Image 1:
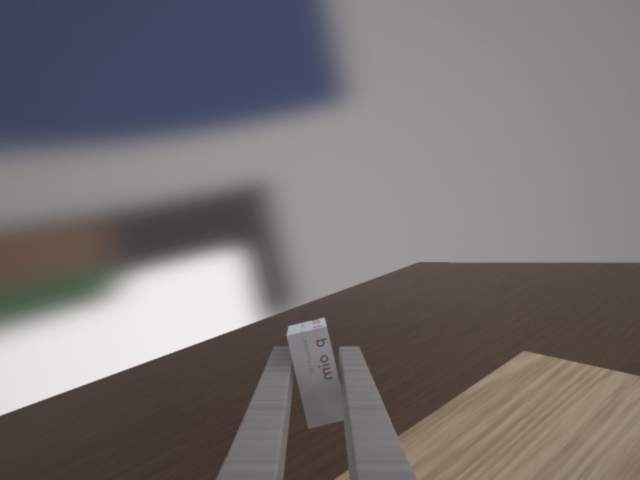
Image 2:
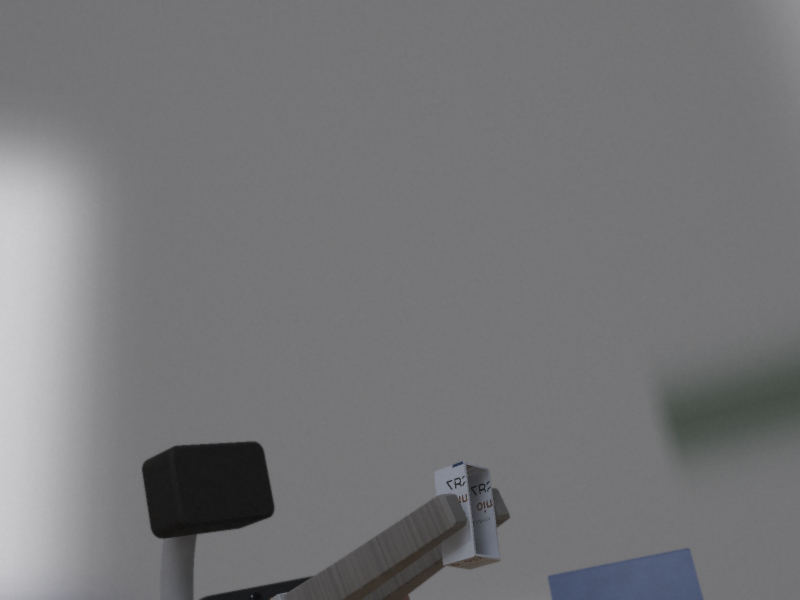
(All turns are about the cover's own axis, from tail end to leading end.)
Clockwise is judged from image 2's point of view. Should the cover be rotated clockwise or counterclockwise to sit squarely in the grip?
Counterclockwise

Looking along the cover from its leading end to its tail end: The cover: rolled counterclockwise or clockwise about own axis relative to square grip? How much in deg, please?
Clockwise, 13 degrees

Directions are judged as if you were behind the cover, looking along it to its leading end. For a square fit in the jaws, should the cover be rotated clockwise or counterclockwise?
Clockwise
